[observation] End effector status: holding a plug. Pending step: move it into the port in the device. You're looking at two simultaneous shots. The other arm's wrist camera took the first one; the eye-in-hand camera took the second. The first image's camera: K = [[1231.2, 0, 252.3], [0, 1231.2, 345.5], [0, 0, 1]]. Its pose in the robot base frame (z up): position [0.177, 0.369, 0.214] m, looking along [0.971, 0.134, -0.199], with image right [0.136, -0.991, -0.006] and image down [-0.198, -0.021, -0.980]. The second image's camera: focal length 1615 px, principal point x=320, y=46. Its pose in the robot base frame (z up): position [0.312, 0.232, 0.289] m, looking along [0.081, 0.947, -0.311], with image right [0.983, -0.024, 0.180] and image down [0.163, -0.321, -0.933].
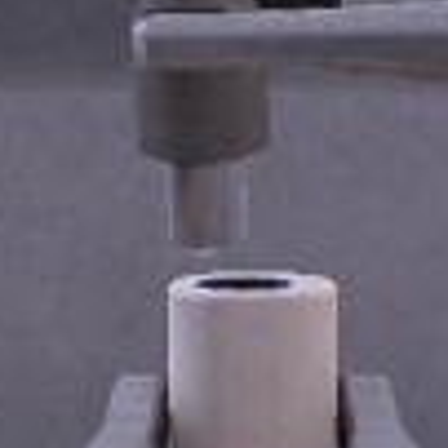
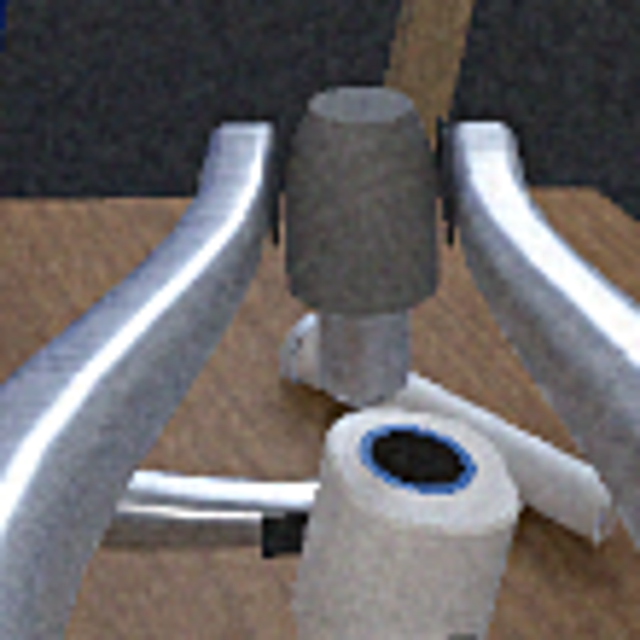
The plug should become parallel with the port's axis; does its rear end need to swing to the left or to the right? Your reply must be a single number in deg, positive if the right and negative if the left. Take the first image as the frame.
2
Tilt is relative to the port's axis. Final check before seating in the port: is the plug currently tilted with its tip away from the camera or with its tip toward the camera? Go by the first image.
It is tilted with its tip 11° away from the camera.
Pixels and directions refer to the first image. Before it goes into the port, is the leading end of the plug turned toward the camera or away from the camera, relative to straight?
away
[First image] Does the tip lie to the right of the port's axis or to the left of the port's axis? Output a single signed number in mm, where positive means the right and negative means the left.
-4.6
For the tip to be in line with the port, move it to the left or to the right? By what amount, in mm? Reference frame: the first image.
Right, 4.6 mm
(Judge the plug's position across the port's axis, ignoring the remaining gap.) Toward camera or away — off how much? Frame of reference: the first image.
6.7 mm toward the camera.
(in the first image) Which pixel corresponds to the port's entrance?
x=243, y=283
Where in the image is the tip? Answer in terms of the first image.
x=209, y=247
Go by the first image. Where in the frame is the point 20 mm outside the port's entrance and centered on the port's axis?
x=243, y=139
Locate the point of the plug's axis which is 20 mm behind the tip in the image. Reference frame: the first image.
x=201, y=98
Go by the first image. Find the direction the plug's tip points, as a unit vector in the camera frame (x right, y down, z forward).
[0.04, 0.92, 0.39]
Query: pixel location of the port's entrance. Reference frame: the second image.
x=417, y=458
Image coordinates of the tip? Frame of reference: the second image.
x=363, y=389
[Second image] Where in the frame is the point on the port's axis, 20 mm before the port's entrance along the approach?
x=452, y=307
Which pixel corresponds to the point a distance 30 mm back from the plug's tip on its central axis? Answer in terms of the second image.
x=361, y=150
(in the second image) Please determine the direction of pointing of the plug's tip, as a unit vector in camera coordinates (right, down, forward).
[0.02, 0.95, 0.32]
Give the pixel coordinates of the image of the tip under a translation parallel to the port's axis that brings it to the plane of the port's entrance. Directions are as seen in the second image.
x=354, y=432
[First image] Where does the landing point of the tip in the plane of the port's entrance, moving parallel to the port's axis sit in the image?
x=210, y=291
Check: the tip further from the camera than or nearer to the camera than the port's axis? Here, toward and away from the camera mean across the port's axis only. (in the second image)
Further
